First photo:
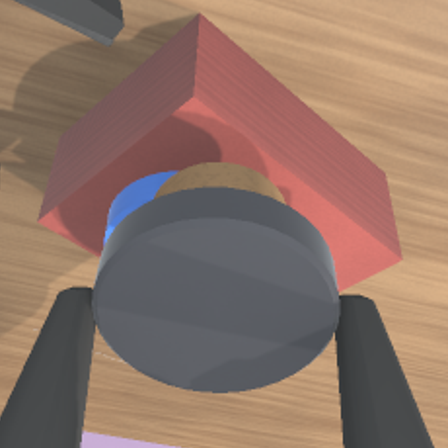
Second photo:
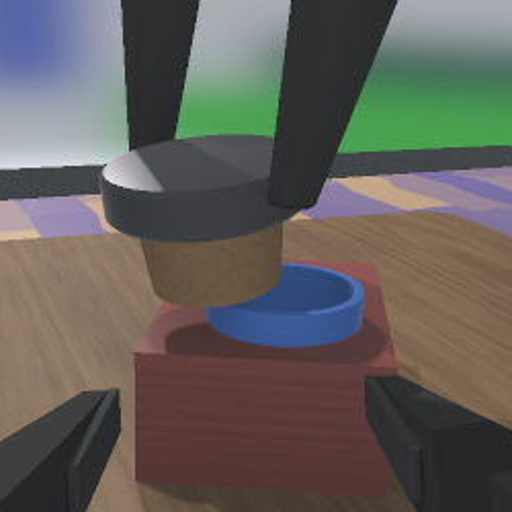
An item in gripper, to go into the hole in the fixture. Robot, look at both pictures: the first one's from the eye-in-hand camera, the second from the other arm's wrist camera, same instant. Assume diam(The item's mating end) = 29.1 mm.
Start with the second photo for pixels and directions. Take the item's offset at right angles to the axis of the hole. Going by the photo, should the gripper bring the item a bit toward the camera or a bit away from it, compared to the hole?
A bit away from the camera, 2.7 mm.
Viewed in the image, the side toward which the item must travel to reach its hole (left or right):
Right
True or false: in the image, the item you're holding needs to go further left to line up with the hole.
False
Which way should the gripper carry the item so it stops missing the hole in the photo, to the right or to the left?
It should carry it to the right.
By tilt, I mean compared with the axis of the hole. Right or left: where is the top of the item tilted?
left
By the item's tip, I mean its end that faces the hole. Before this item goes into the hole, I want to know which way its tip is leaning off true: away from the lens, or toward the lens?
Away from the lens
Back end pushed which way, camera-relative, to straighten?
Away from the camera.
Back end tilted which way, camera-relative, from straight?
Toward the camera.
